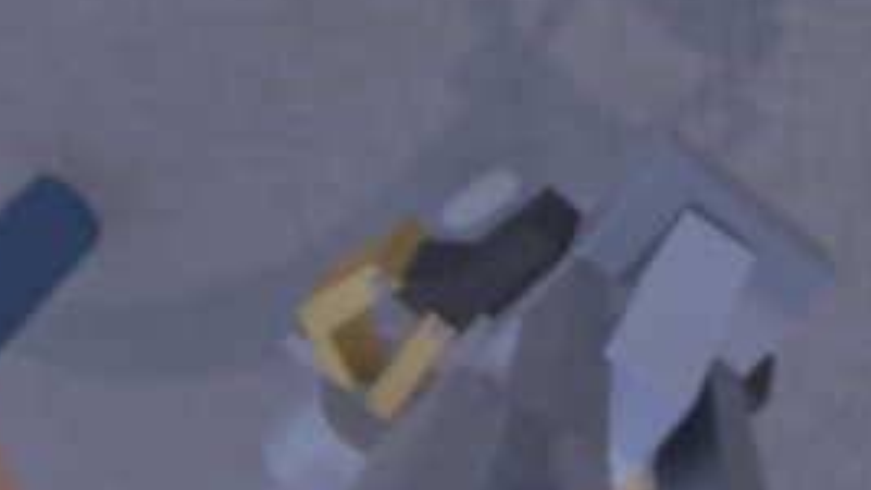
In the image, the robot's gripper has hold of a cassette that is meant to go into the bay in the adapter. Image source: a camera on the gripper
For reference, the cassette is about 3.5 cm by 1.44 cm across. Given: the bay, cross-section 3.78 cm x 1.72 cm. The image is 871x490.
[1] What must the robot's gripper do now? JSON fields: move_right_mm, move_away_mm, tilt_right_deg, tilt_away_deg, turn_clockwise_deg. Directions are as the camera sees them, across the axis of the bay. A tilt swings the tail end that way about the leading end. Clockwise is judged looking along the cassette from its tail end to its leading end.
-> {"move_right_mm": -2.3, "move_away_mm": 4.2, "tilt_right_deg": 16, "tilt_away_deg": -2, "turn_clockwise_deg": 10}
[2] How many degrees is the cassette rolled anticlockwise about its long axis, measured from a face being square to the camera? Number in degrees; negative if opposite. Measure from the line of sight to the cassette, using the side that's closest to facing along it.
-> -7.2
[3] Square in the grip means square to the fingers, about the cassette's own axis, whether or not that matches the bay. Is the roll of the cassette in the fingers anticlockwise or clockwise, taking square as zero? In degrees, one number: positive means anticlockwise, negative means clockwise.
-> +11.5
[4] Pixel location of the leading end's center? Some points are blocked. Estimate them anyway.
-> (672,299)
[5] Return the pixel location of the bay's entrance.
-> (660,295)
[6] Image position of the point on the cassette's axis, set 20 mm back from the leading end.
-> (642,356)
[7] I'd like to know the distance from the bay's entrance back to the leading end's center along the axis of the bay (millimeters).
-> 10
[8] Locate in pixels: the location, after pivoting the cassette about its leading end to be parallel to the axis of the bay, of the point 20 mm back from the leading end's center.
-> (676,352)
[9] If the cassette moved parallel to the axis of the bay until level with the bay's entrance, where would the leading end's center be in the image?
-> (670,275)
